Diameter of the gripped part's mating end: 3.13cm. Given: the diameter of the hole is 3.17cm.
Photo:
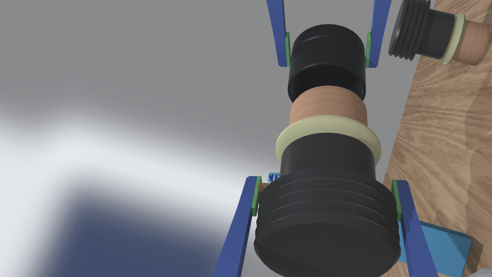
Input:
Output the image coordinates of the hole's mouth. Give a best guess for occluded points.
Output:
x=326, y=92

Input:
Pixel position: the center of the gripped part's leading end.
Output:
x=328, y=111

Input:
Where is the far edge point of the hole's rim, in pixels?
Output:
x=325, y=116

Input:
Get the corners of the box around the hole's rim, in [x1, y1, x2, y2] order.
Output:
[290, 65, 363, 116]

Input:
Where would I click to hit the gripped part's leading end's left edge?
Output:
x=292, y=110

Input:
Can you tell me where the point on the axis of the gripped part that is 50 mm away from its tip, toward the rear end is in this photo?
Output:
x=326, y=216

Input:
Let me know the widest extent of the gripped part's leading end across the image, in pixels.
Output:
72 px

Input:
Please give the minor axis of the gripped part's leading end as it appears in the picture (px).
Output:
49 px

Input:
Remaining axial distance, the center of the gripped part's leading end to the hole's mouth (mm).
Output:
14.1 mm

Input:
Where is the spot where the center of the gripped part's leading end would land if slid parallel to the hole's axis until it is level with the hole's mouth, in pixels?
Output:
x=329, y=87

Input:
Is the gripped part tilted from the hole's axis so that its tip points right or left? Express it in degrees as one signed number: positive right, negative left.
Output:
-1

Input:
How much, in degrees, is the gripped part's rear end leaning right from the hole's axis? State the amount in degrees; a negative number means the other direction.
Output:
1

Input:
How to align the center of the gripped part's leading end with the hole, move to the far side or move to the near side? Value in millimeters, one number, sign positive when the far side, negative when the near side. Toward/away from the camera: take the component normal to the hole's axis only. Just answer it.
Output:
3.1

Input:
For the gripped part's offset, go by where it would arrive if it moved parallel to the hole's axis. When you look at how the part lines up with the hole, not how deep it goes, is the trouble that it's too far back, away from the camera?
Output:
No

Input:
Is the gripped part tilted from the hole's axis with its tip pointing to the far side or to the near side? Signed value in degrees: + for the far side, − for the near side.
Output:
1
